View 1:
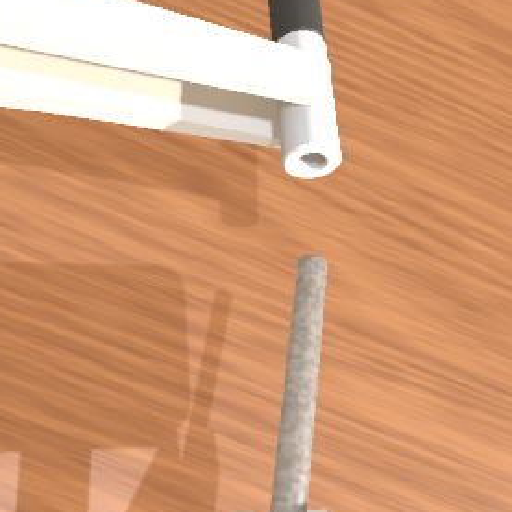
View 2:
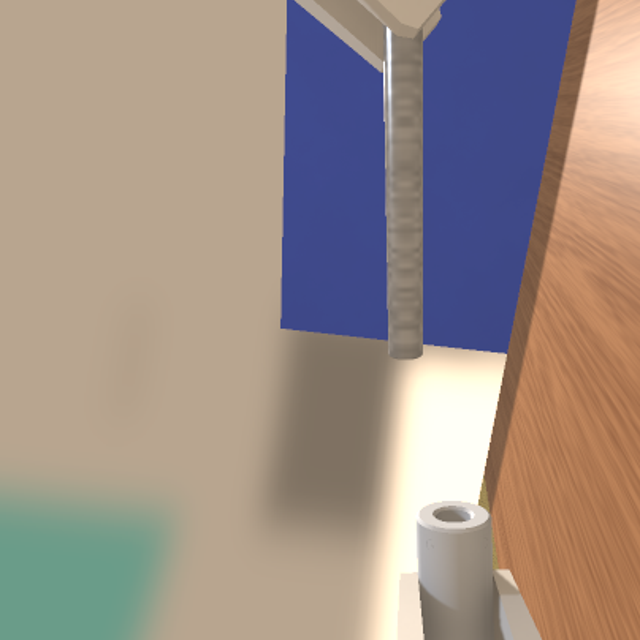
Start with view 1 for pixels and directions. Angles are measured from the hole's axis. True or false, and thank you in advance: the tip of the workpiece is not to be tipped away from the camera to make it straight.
True
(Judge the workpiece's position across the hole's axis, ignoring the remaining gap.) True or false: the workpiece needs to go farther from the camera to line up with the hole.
True
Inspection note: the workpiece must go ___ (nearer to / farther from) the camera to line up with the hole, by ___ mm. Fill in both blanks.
Farther from, 7 mm
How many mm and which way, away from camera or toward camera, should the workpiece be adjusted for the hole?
7 mm away from the camera.
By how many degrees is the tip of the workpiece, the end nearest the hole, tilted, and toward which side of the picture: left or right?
10° to the right
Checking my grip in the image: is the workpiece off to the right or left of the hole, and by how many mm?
Left, 2 mm
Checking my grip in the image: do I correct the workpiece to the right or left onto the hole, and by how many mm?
Right, 2 mm
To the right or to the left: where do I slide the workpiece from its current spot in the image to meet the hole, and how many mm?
To the right, 2 mm
